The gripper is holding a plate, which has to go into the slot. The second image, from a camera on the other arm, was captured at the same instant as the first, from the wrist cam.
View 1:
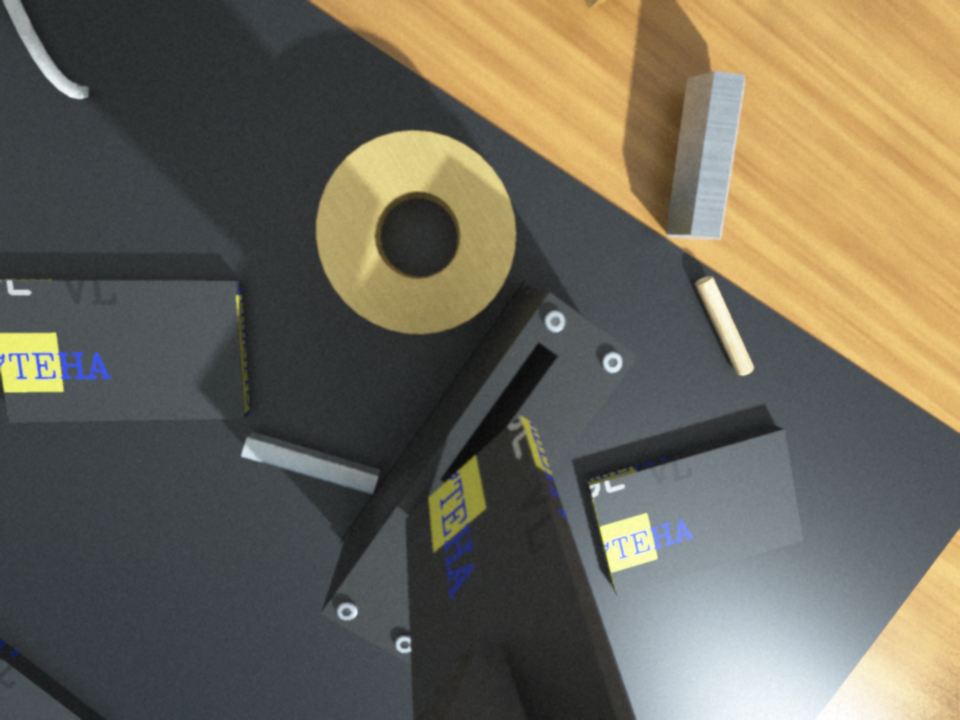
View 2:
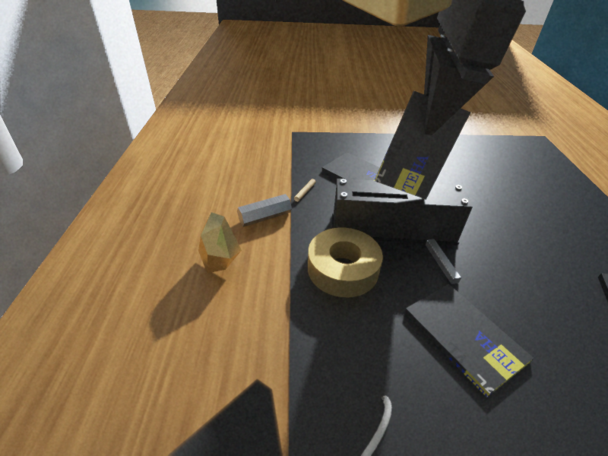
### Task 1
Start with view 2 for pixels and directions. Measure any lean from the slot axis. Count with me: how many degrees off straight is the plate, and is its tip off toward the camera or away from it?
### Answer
20.6 degrees, toward the camera.
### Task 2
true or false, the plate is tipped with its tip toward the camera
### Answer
true
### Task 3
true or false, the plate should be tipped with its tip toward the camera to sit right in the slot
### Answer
false
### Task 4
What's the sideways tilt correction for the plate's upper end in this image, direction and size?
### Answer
Left, 11.8°
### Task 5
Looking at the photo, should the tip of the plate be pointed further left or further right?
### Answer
It should be pointed further right.
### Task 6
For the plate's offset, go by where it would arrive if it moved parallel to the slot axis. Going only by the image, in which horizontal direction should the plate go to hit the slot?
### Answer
Leftward
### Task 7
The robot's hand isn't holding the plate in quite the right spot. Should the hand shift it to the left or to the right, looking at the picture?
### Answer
It should shift it to the left.
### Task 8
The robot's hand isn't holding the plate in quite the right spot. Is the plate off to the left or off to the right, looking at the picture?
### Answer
It's off to the right.
